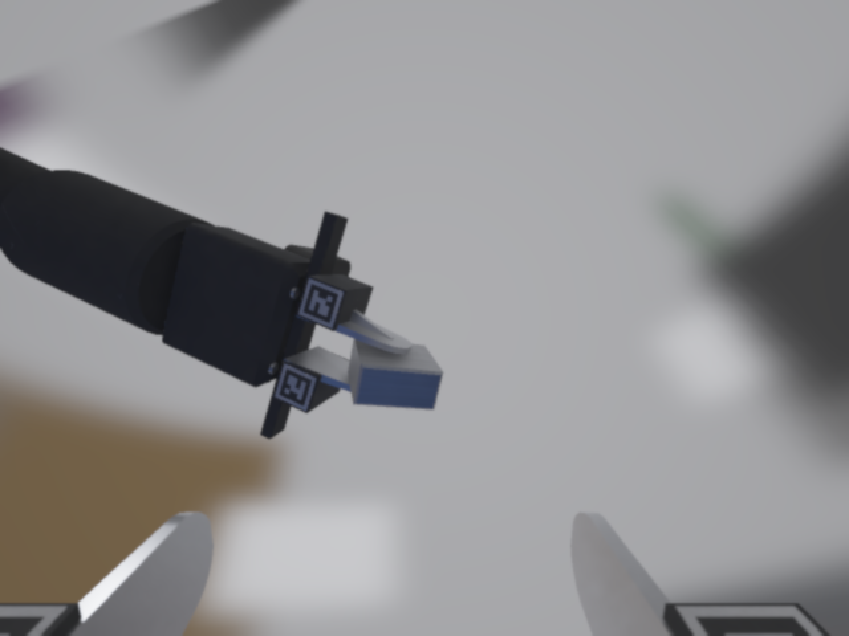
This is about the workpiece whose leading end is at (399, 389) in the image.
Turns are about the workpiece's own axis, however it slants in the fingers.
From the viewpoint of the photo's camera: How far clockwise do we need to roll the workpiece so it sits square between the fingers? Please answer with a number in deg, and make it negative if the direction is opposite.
7

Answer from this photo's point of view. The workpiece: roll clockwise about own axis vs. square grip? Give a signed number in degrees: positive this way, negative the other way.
-7
